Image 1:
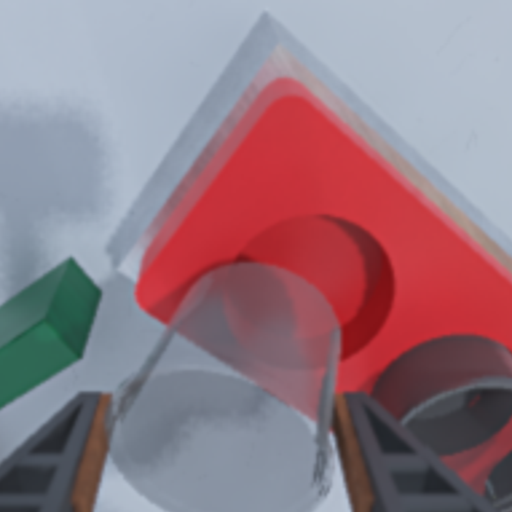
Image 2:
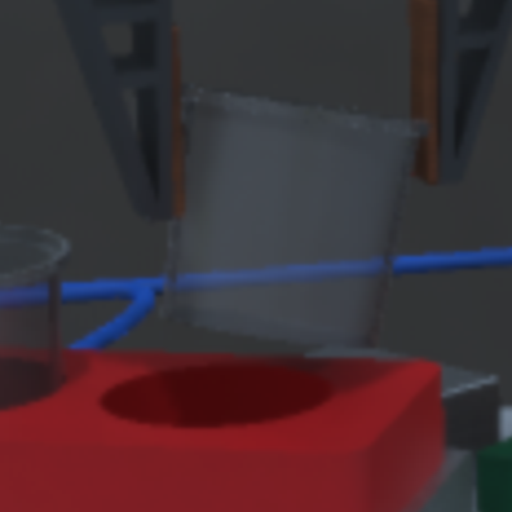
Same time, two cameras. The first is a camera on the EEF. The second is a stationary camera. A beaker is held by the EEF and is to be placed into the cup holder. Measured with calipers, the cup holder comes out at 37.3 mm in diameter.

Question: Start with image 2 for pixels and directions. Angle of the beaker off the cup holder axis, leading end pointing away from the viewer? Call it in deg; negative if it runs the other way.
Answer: -10
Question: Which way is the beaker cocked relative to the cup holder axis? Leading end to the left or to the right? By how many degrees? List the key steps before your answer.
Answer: Leading end at [269, 330]
30 mm back along its center line: [297, 144]
If it were straight, that would be at [260, 146]
The difference has a component of 37.5 px to the right
At about 6.31 px/mm, that's 37.5 / 6.31 = 5.9 mm
Its tail end leans asin(5.9 / 30) = 11° that way, so its leading end points to the left
So: 11° left
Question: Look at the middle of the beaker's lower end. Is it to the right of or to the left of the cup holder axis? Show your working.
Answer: Leading end at [269, 330], cup holder at [217, 395]
Gap along the axis ≈ 8.0 mm
Pushed straight in, it lands at [271, 378]
Its miss has a component of 55.6 px to the right
Scale that way ≈ 6.28 px/mm
Offset = 55.6 / 6.28 = 8.9 mm
So: Right
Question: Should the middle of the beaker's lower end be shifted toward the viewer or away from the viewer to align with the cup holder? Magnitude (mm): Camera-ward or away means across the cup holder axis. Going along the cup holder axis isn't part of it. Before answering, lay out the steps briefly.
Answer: Image 2: leading end at [269, 330], cup holder at [217, 395]
Image 1: leading end at [258, 336], cup holder at [308, 298]
Let g be the gap along the axis, d the offset away from image 2's camera, and s the offset to the right in image 2
s ≈ 8.9 mm
In image 2 it looks 9.9 mm out along the axis: 0.96 g + 0.27 d = 9.9
In image 1 it looks -12.0 mm across the axis (right is positive): -0.58 d - 0.81 s = -12.0
Solving: g = 8.0 mm, d = 8.3 mm
So: 8.3 mm toward
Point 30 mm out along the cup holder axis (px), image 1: [325, 376]
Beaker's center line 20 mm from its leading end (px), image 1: [236, 397]
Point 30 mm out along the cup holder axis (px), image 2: [207, 210]
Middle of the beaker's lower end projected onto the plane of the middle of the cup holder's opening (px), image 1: [256, 317]
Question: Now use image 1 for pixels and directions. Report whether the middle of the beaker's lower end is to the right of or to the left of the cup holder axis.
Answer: Left
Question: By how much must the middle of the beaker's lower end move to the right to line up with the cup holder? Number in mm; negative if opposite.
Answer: 11.8
